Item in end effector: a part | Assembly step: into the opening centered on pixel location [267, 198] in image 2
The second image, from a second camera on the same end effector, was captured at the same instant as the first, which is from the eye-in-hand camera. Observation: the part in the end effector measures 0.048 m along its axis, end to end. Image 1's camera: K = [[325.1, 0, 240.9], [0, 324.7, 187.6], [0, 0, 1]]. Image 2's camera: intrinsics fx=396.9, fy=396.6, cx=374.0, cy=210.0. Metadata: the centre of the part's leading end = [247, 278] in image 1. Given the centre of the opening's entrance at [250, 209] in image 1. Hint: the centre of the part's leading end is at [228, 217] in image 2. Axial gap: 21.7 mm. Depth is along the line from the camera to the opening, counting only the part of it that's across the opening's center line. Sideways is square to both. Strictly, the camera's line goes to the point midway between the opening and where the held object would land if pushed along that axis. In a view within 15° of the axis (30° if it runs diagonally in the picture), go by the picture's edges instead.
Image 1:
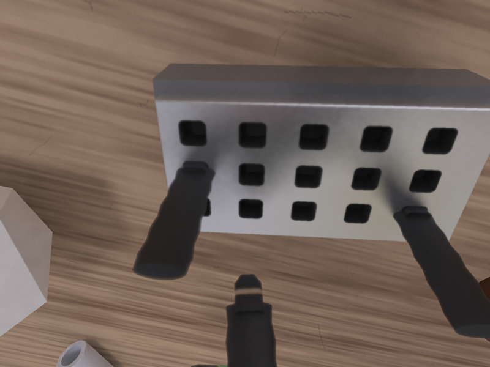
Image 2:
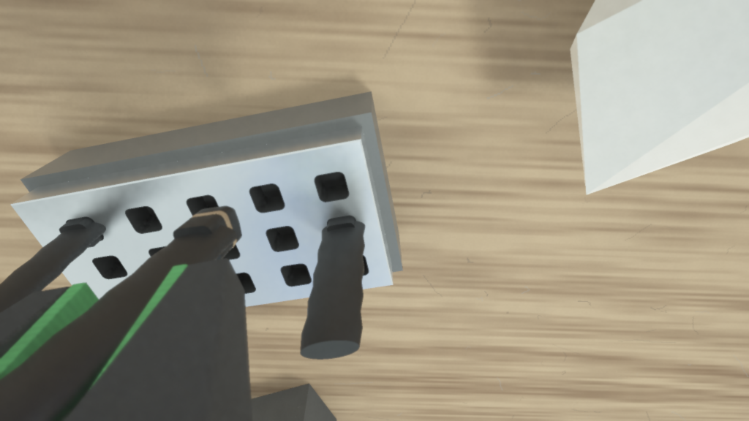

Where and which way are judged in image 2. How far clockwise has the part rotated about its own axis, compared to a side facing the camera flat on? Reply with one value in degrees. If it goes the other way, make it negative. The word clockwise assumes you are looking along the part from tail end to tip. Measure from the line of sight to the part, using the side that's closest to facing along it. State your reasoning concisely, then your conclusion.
Across its tip, its midline runs from [224, 208] to [231, 227]
Square to the camera, that would run from [220, 210] to [235, 225]
So it's rolled about 30° clockwise
Answer: 30

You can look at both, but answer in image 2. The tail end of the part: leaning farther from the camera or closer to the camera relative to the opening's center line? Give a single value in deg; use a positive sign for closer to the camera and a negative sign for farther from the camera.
2

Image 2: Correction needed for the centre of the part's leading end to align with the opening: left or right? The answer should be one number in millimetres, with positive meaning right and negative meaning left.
5.4

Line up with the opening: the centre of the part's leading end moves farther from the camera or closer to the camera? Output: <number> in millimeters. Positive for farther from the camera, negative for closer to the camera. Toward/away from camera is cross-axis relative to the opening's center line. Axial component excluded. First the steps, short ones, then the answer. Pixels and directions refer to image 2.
Image 2: tip at [228, 217], opening at [267, 198]
Image 1: tip at [247, 278], opening at [250, 209]
Let g be the gap along the axis, d the offset away from image 2's camera, and s the offset to the right in image 2
s ≈ -5.4 mm
In image 2 it looks 6.5 mm out along the axis: 0.53 g + 0.85 d + 0.04 s = 6.5
In image 1 it looks 19.2 mm out along the axis: 0.6 g - 0.61 d - 0.52 s = 19.2
Solving: g = 21.6 mm, d = -5.6 mm
Answer: 5.6

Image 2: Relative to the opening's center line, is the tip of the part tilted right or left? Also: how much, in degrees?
10° right

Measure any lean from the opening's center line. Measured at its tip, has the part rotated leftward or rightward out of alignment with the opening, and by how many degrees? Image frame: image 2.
Rightward, 10°
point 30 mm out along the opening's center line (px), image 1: [245, 282]
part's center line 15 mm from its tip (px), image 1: [250, 332]
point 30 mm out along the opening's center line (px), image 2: [230, 276]
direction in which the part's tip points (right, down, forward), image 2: [0.12, -0.40, 0.91]
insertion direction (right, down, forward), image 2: [0.00, -0.51, 0.86]
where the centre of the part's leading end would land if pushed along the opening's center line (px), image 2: [256, 170]
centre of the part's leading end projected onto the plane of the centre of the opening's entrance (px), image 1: [250, 228]
